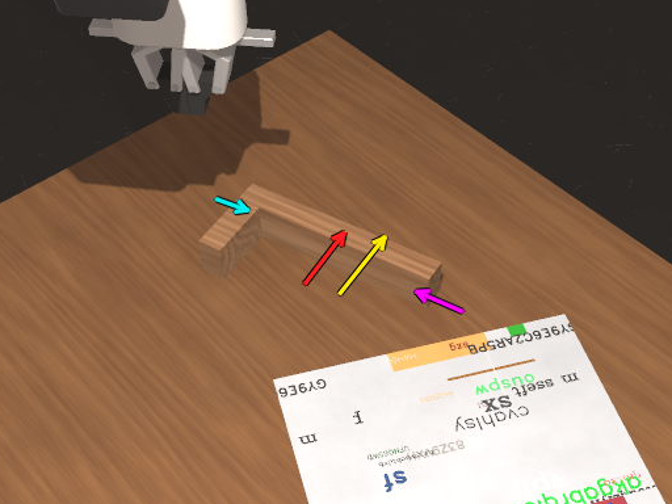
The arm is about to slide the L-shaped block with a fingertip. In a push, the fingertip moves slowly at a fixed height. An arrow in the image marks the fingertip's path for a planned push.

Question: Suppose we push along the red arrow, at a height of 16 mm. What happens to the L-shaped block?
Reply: It slides, and turns counterclockwise by about 25° (seen from above).
